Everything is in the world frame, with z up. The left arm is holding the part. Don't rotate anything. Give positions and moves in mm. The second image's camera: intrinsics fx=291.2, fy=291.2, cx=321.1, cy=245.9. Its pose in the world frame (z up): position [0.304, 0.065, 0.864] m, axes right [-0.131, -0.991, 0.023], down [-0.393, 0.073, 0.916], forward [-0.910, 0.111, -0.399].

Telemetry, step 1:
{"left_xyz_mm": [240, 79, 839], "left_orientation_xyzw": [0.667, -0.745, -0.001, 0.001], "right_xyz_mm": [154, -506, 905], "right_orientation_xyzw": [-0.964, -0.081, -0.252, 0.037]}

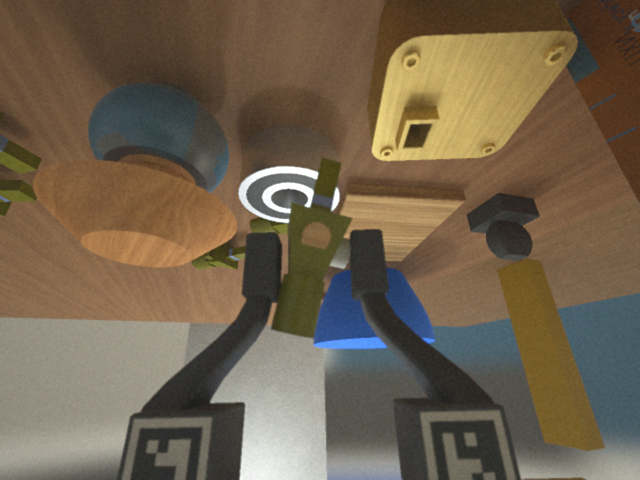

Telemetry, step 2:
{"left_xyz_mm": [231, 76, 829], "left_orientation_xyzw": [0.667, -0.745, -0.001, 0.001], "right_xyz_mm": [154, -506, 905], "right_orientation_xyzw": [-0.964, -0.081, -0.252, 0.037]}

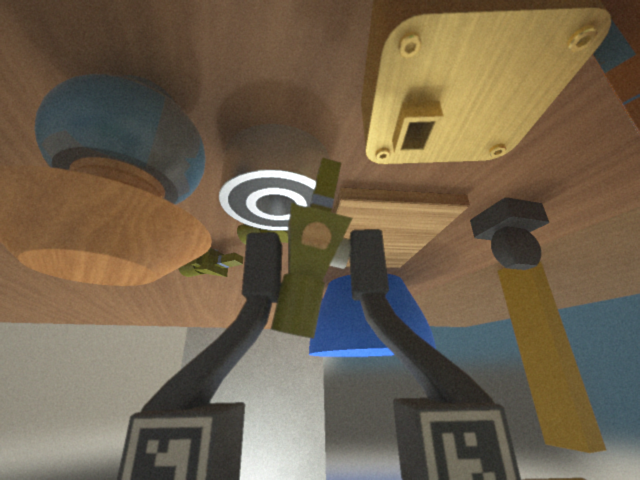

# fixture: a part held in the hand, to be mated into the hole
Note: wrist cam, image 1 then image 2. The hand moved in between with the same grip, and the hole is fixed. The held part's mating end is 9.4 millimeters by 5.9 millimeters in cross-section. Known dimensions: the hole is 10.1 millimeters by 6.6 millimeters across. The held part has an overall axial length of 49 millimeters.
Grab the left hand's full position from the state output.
[231, 76, 829]
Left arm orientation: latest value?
[0.667, -0.745, -0.001, 0.001]
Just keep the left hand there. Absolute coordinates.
[231, 76, 829]
